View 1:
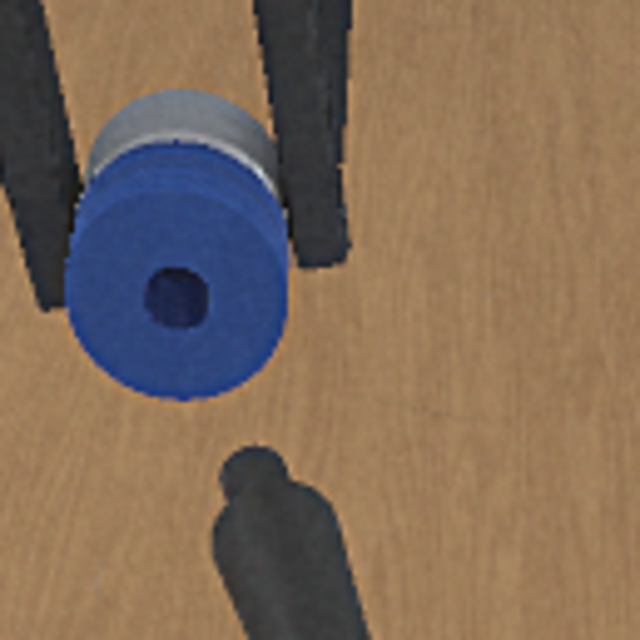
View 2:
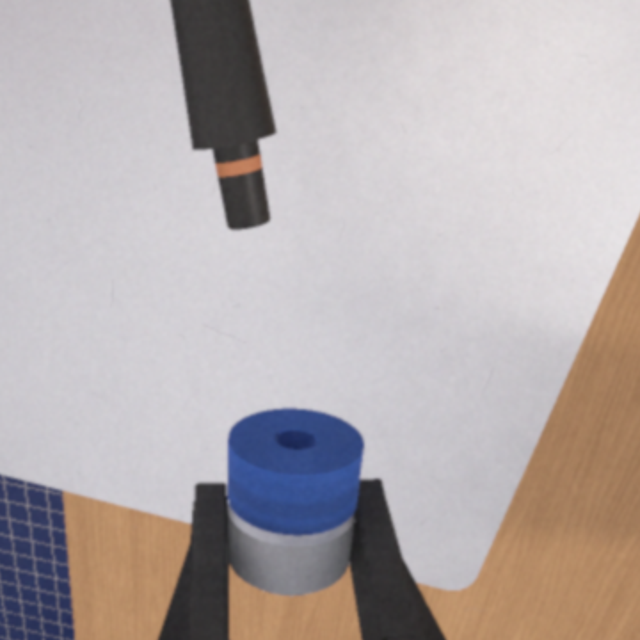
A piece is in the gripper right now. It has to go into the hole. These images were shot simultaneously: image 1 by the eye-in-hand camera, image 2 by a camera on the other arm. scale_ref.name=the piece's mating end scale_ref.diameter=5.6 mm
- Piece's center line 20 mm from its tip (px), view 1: [302, 616]
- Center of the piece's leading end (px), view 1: [252, 474]
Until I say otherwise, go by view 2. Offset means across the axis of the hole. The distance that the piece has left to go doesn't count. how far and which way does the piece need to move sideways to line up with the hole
8 mm right
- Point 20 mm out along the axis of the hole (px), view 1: [164, 413]
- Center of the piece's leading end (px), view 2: [249, 224]
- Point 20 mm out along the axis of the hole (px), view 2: [305, 307]
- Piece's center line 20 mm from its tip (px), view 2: [215, 34]
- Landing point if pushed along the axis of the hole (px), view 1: [260, 295]
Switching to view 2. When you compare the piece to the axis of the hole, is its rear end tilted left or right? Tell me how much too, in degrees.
Left, 12 degrees
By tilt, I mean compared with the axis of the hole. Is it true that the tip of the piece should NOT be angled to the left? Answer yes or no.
no
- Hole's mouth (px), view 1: [176, 300]
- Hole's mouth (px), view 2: [296, 438]
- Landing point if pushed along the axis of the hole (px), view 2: [245, 436]
